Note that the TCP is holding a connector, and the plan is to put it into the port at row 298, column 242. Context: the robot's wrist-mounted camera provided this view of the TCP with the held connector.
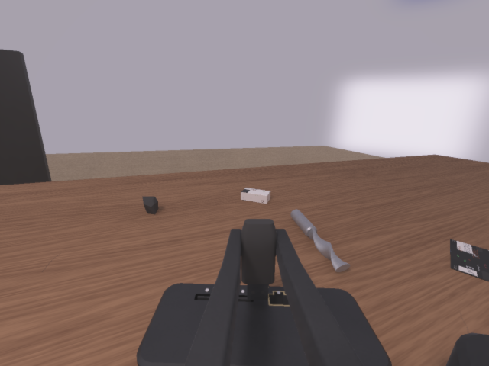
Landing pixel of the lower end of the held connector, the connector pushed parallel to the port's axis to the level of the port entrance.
(257, 300)
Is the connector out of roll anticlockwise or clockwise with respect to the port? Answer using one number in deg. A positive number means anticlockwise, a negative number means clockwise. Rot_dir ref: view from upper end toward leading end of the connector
0
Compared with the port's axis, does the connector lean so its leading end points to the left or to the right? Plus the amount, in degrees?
2° right
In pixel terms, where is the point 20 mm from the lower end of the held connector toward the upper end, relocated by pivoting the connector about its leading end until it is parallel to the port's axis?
(259, 267)
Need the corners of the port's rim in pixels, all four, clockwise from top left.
(232, 294), (253, 295), (253, 302), (232, 301)
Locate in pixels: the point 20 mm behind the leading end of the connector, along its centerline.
(258, 267)
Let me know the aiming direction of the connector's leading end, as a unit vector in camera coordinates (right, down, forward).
[0.00, 0.95, 0.30]
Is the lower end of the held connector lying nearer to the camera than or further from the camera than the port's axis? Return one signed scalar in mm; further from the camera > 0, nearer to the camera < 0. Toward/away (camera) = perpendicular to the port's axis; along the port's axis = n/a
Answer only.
-0.6
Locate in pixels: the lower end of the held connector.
(257, 297)
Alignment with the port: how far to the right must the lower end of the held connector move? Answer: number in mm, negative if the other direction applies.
-8.4
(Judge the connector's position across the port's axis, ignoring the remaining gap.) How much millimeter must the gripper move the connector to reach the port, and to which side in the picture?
8.4 mm to the left
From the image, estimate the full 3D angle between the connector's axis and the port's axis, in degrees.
2
